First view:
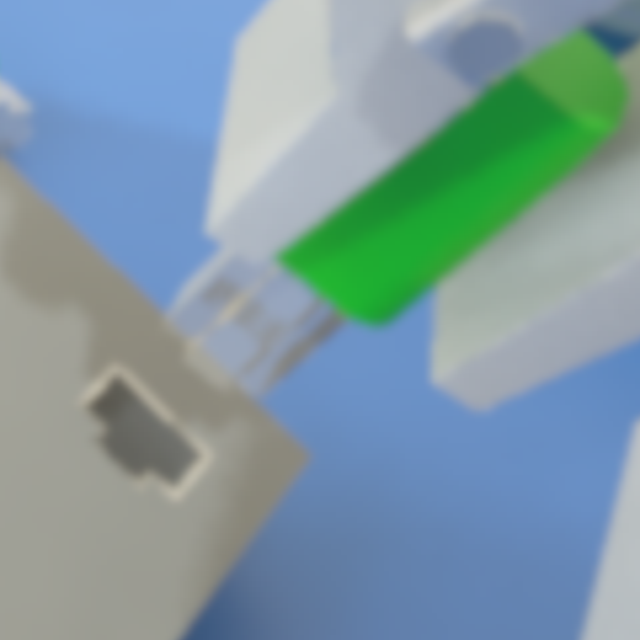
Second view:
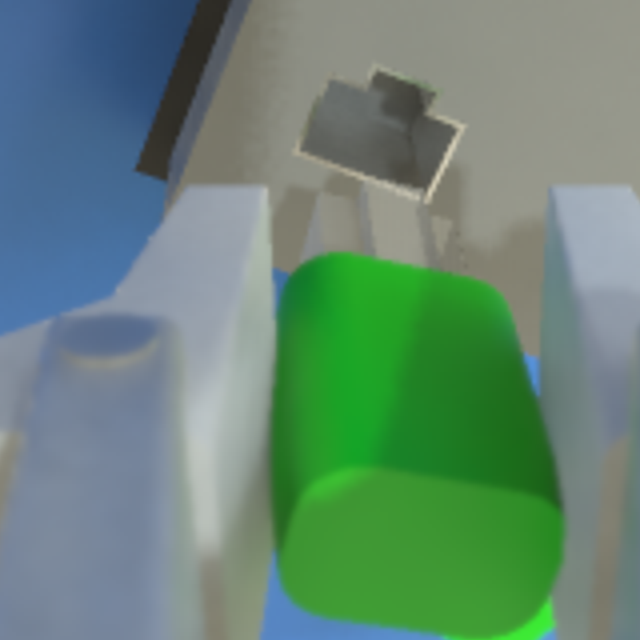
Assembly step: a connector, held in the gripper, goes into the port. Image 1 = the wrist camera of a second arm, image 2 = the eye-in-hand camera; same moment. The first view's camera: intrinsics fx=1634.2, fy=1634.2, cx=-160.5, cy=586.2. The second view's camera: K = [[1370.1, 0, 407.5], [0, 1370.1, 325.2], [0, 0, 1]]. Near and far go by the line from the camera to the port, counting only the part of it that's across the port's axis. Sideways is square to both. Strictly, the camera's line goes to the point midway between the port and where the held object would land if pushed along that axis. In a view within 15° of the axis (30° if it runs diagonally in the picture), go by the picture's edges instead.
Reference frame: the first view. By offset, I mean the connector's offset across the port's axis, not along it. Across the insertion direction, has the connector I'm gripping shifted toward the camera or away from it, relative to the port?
It has shifted away from the camera.
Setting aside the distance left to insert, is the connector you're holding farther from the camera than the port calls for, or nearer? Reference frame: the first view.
Farther
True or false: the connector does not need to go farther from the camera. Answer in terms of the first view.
True
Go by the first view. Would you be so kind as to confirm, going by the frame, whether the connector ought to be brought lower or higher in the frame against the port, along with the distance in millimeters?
Lower, 1.3 mm
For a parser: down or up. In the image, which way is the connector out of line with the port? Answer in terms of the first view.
up
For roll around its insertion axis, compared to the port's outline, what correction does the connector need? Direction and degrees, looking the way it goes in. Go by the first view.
Clockwise 9°
